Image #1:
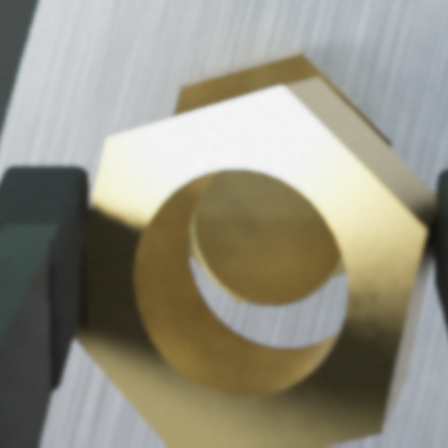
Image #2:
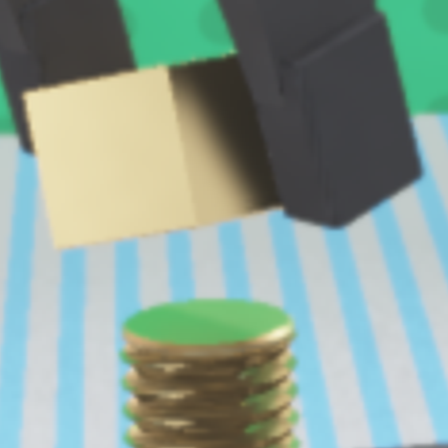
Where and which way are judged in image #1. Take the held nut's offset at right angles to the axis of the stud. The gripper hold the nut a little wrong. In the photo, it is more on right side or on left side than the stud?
Right side
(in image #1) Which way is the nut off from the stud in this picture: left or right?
right
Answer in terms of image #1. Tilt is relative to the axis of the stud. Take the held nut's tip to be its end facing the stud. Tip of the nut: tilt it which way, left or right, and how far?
14° to the left
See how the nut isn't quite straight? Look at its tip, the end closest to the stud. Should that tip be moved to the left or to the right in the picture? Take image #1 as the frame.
Left
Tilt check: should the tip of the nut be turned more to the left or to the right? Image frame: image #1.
left
